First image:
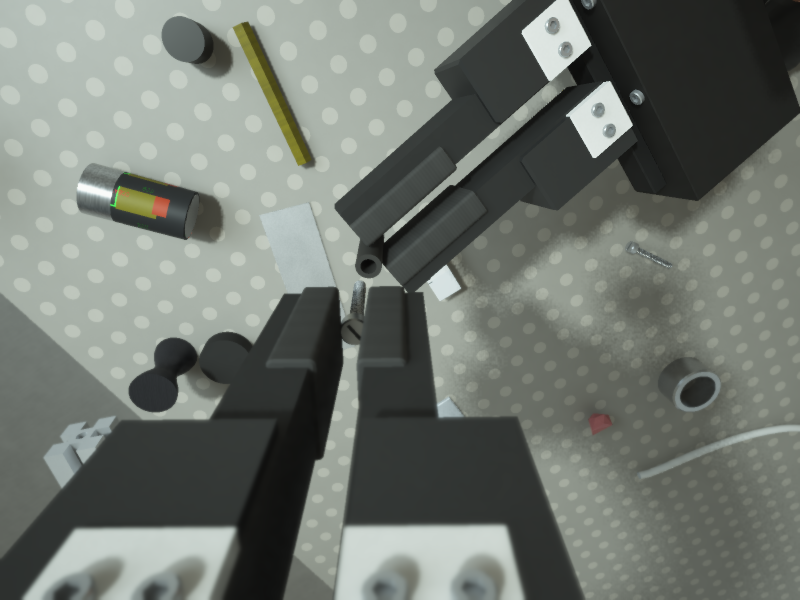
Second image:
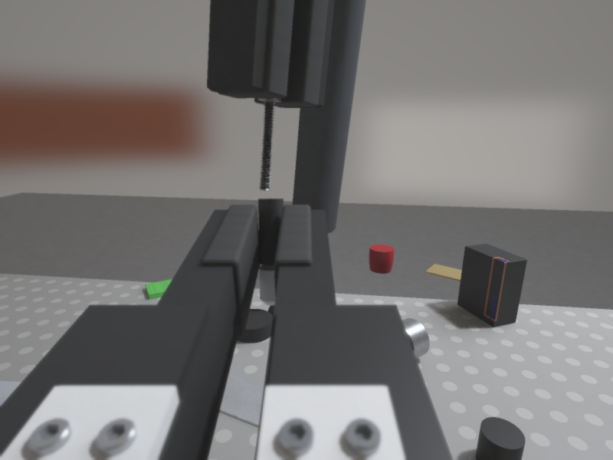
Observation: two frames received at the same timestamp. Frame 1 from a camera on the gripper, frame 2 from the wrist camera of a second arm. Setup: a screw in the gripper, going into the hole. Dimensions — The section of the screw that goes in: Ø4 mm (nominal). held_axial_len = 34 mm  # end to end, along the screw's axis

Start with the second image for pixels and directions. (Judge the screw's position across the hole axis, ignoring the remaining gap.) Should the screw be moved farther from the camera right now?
No
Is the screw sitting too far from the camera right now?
Yes
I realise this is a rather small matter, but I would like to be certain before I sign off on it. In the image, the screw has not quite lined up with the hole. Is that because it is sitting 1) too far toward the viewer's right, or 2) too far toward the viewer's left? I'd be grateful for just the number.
2
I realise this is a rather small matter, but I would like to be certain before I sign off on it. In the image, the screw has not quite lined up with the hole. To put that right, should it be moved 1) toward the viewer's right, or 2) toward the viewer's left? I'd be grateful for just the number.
1
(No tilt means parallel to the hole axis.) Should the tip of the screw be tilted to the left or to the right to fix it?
The tip should be tilted to the right.
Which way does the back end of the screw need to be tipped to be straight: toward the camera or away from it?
The back end needs to be tipped away from the camera.
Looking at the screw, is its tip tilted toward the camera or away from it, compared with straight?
away
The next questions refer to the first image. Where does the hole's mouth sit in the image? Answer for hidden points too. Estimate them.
(368, 266)
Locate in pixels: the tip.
(360, 285)
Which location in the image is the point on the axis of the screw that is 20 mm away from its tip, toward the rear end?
(357, 310)
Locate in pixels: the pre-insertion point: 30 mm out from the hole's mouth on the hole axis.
(361, 316)
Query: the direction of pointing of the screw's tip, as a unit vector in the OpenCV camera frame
[-0.03, -0.38, 0.92]
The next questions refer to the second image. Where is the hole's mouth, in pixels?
(270, 198)
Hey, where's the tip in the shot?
(264, 190)
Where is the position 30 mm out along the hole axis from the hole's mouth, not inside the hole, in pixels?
(269, 107)
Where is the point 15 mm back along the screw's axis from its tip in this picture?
(267, 146)
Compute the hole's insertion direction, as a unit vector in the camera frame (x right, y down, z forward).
[0.00, 0.99, 0.12]
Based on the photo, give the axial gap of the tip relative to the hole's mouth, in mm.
3
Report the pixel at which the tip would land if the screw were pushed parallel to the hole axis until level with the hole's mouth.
(264, 198)
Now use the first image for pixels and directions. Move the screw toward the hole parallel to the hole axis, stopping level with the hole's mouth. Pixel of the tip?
(360, 281)
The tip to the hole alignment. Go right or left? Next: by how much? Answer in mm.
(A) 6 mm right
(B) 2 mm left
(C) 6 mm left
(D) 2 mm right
D
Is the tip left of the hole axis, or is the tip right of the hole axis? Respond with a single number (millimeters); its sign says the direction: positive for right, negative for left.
-2
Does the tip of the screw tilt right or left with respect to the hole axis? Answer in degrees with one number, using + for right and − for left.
-0.9
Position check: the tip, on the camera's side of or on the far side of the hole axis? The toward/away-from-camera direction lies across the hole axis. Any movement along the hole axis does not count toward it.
far side
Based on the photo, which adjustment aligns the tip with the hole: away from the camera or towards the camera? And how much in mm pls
6 mm towards
